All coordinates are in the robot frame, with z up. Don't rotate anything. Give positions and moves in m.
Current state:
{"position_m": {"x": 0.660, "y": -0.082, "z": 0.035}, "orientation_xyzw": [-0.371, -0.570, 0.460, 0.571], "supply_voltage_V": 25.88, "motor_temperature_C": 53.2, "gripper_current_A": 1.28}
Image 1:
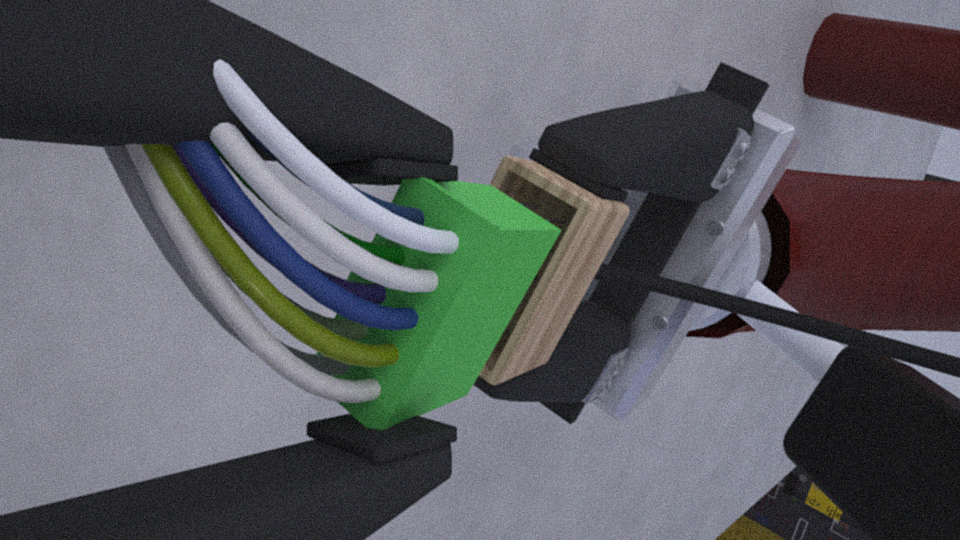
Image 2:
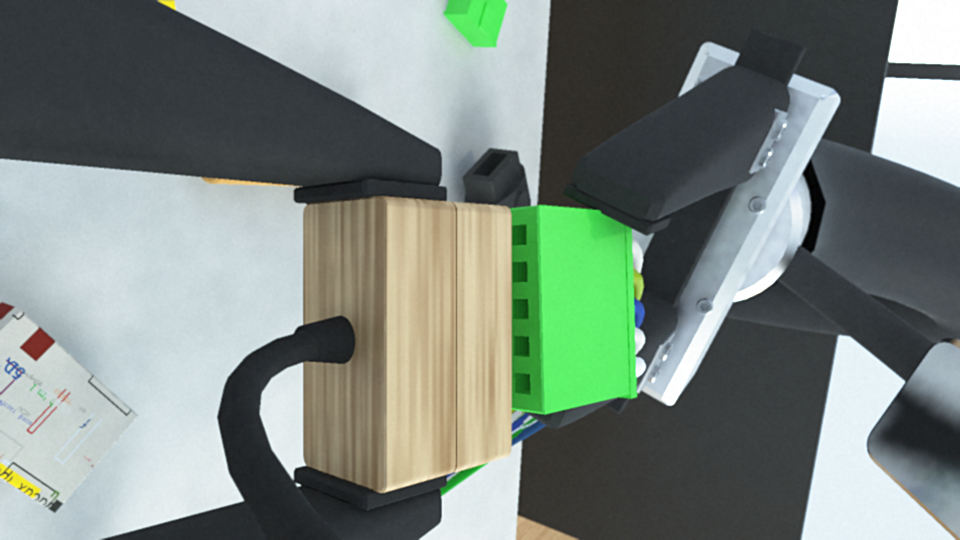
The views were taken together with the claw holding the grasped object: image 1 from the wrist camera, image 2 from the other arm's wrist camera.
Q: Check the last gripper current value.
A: 1.28 A
